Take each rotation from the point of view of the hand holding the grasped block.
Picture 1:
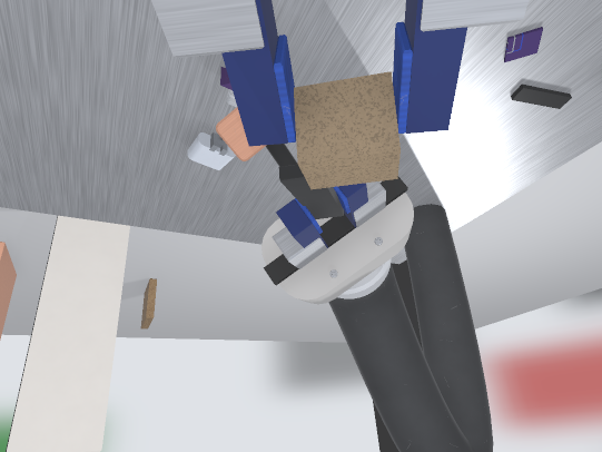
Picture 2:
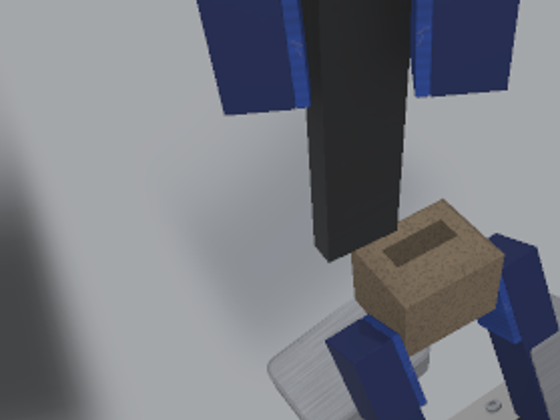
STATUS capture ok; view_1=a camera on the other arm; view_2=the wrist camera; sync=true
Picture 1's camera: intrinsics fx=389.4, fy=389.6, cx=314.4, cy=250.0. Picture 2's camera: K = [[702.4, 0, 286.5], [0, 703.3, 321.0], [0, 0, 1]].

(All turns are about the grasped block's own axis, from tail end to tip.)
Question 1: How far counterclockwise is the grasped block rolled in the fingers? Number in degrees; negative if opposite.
+31
